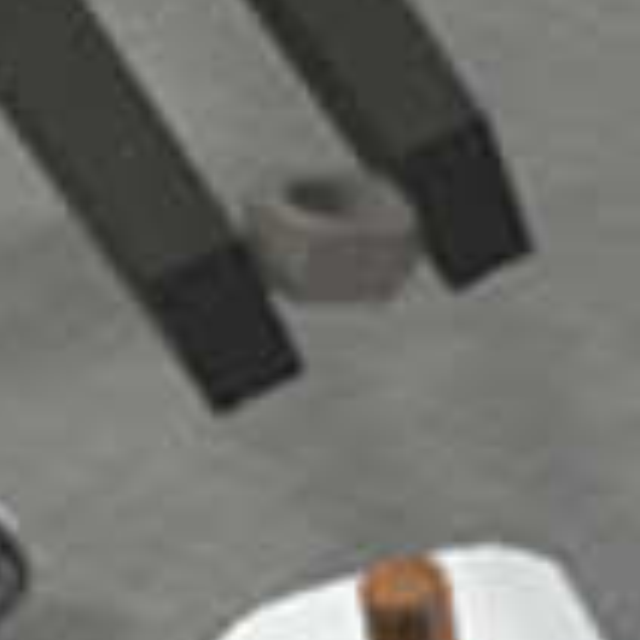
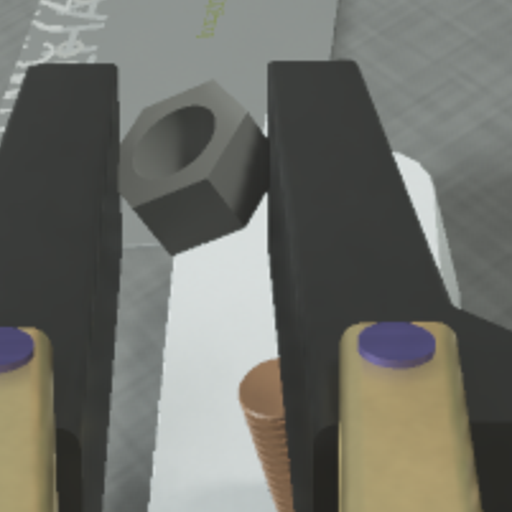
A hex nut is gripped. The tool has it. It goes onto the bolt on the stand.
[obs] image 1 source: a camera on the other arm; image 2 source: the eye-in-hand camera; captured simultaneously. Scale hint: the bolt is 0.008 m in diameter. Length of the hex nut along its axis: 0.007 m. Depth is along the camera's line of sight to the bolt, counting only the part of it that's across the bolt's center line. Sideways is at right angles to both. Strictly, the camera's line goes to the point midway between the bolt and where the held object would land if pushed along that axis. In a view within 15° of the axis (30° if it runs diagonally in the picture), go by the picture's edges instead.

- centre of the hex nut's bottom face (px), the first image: (326, 274)
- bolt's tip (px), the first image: (402, 580)
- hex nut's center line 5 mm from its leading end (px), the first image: (335, 219)
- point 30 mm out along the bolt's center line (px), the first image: (351, 284)
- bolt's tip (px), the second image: (275, 386)
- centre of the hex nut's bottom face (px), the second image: (213, 192)
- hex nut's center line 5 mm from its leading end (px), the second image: (184, 155)
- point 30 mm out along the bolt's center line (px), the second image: (201, 160)
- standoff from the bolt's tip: 29.3 mm
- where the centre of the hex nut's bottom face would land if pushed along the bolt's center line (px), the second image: (285, 415)
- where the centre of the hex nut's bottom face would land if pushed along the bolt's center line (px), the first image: (378, 561)
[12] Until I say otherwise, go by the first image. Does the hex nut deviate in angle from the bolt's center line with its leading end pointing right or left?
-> left
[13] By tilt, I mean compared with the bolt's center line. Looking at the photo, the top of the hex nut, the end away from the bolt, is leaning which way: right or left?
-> right
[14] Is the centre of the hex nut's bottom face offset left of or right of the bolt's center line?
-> left
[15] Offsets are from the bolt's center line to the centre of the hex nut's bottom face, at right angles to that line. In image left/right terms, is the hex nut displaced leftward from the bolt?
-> Yes
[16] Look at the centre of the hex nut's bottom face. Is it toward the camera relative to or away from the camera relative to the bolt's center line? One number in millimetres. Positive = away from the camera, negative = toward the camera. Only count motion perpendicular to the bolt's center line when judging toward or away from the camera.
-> 3.6
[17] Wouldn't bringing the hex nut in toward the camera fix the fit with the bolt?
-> Yes
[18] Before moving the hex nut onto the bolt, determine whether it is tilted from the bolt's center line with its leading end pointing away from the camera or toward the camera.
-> toward
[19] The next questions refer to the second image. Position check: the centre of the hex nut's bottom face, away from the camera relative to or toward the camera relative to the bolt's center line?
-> toward
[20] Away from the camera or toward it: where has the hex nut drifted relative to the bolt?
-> Toward it
